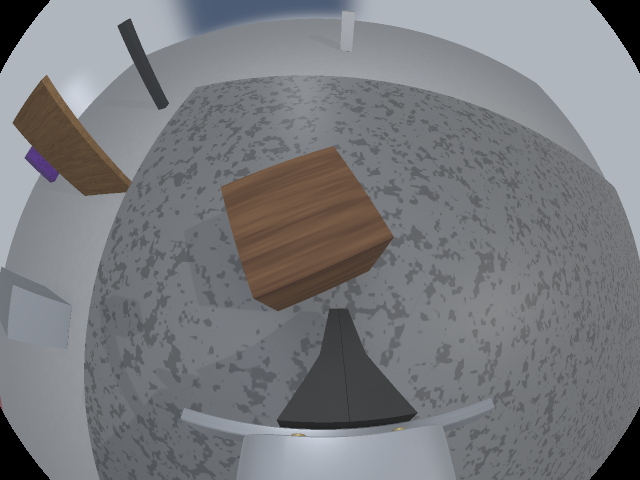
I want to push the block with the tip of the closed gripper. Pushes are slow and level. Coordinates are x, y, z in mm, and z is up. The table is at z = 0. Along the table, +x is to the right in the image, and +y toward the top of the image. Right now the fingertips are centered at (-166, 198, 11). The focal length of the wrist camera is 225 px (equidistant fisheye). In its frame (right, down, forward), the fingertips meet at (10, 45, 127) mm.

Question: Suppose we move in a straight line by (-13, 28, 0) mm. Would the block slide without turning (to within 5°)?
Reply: Yes.
